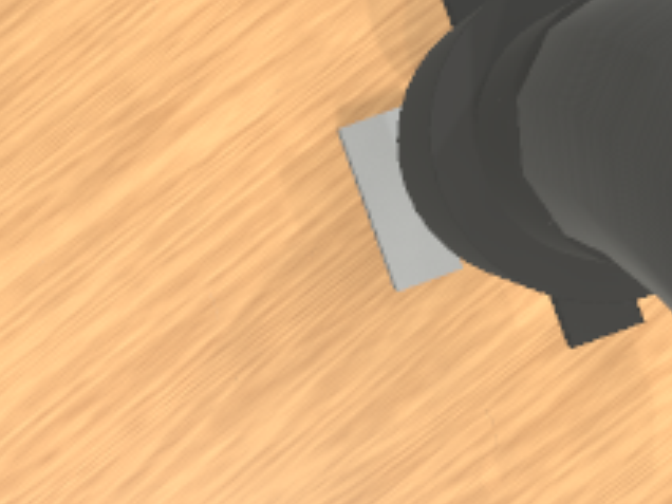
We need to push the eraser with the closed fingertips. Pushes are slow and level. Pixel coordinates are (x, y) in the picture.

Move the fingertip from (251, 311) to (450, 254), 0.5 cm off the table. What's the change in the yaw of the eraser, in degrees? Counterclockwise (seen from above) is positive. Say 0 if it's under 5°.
44

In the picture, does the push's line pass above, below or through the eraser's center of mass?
Below it

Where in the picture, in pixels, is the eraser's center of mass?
(398, 198)

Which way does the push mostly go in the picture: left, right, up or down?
right
